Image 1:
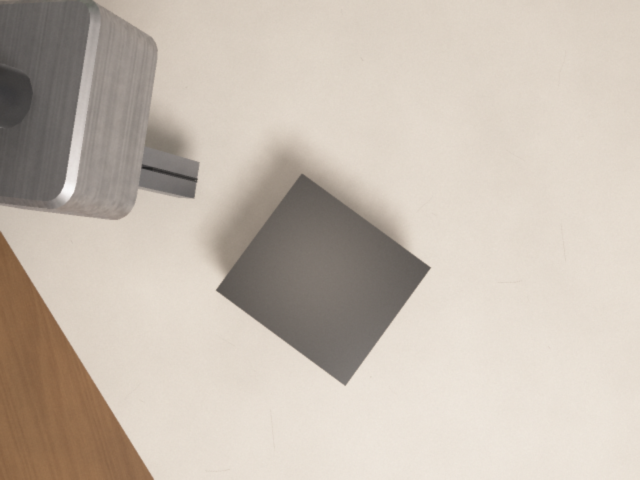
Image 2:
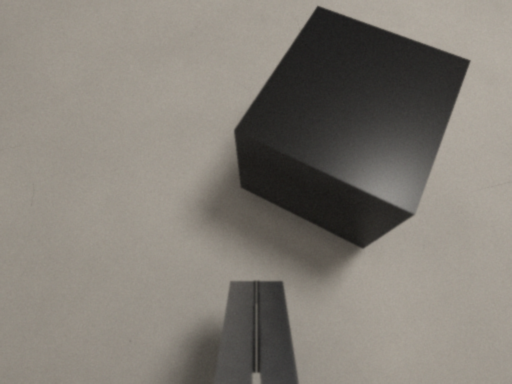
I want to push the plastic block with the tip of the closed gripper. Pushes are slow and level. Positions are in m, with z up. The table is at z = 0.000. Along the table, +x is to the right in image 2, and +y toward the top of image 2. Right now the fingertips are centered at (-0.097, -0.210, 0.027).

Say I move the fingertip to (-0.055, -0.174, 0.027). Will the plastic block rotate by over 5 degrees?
Yes

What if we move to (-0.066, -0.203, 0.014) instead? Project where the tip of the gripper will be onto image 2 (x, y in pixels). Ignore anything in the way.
(349, 276)

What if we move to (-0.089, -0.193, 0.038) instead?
(285, 229)

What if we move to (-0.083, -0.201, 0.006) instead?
(295, 275)

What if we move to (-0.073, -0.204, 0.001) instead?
(321, 283)

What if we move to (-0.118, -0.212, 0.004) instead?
(198, 307)
